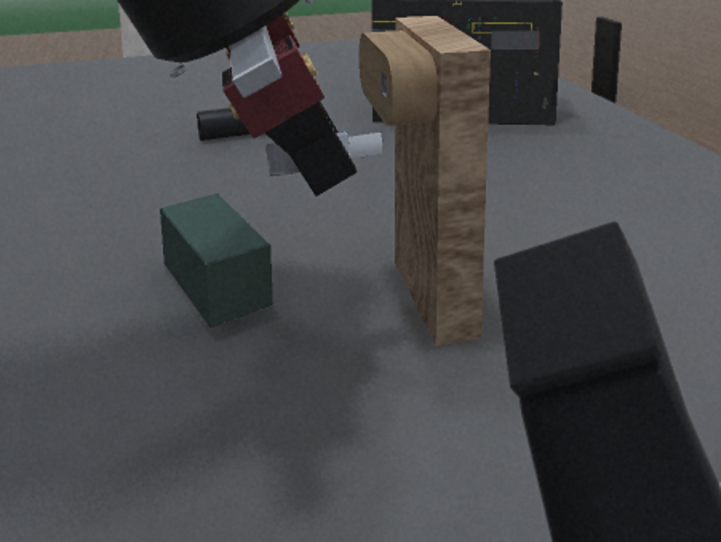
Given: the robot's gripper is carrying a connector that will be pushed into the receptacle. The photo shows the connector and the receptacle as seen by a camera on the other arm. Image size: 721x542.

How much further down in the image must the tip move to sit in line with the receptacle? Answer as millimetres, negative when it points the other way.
-20.3

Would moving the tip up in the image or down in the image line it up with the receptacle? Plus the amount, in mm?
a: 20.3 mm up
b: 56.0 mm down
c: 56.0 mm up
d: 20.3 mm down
a

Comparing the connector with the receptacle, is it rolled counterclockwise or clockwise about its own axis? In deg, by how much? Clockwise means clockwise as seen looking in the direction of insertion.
Can't tell exactly from this view: somewhere between 13 deg counterclockwise and 46 deg counterclockwise. A closer look or another angle would help.

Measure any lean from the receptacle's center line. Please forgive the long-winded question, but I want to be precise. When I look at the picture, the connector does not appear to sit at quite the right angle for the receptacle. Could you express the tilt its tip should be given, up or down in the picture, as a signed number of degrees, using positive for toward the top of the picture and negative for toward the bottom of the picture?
-3°

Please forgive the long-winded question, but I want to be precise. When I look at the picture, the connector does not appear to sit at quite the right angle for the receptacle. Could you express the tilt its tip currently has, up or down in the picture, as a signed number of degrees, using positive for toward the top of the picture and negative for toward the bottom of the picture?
+3°

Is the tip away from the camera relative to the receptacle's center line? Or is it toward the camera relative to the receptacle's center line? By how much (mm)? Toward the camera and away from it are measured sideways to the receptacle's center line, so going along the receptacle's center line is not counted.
Unclear from this view: somewhere between 1.0 mm toward and 10.0 mm away. I'd look again from closer, or from another side.
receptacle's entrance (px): (384, 84)
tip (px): (380, 143)
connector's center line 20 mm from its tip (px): (324, 152)
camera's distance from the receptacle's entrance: 25.1 cm
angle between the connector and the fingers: 66 deg
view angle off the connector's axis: 79 deg
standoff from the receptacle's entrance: 1.8 mm
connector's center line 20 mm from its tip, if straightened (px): (324, 149)
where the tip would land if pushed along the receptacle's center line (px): (386, 143)
